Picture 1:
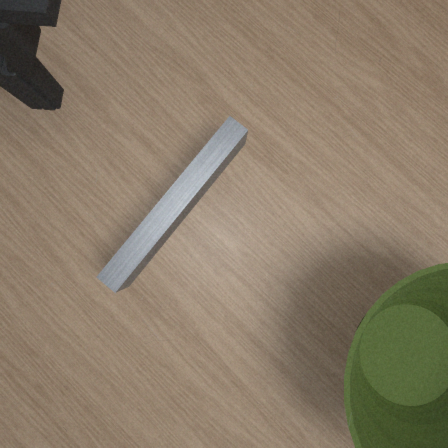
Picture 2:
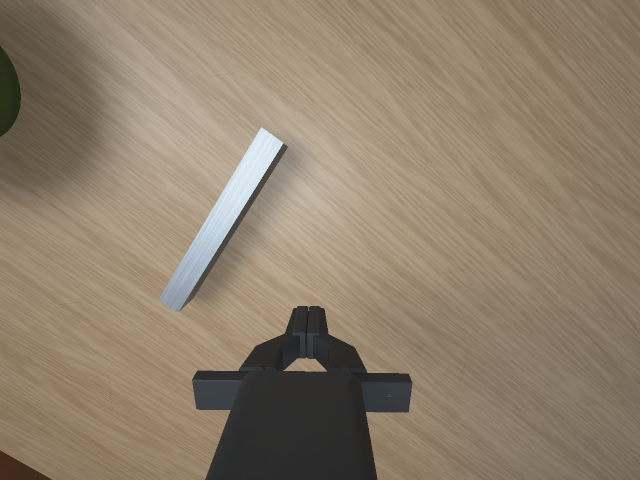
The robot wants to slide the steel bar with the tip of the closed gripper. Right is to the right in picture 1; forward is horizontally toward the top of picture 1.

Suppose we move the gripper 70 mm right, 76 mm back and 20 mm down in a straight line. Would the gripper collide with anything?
No.
